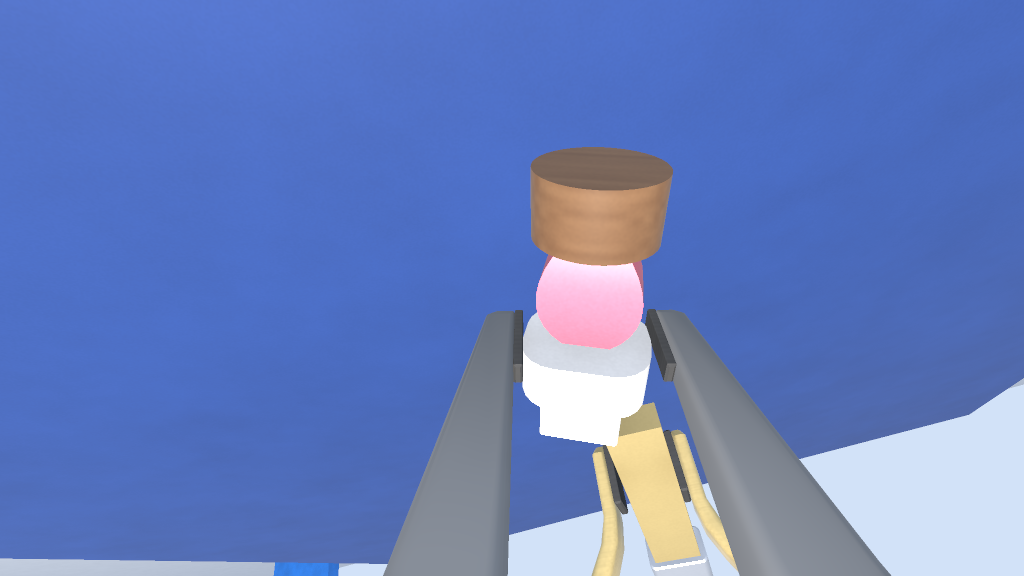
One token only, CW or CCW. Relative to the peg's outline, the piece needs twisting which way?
CCW
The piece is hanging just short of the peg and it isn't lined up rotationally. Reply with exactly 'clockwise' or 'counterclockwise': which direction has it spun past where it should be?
clockwise
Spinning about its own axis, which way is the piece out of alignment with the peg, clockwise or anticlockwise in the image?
It's out clockwise.
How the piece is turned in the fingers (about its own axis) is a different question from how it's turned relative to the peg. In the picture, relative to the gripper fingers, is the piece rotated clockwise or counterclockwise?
It's rotated clockwise.
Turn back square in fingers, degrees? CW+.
-11°
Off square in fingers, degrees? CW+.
+11°
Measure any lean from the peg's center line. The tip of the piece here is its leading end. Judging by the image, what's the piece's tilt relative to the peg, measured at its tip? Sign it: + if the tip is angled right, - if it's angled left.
-19°
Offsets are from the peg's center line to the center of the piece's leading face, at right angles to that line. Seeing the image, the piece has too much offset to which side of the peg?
The left
